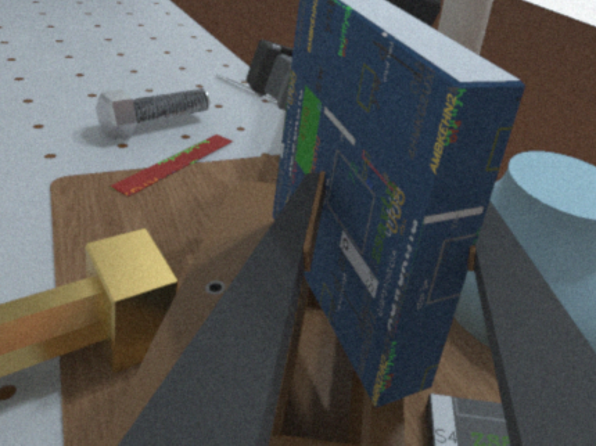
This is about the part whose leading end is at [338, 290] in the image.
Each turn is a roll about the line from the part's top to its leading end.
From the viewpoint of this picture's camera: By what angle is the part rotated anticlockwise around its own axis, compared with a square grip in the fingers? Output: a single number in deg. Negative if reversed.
29

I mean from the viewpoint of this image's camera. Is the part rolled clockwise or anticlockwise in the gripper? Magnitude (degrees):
Anticlockwise, 29°

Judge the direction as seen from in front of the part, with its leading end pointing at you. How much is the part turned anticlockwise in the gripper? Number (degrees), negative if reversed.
-29

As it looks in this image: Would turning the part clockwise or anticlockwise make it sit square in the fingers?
Clockwise
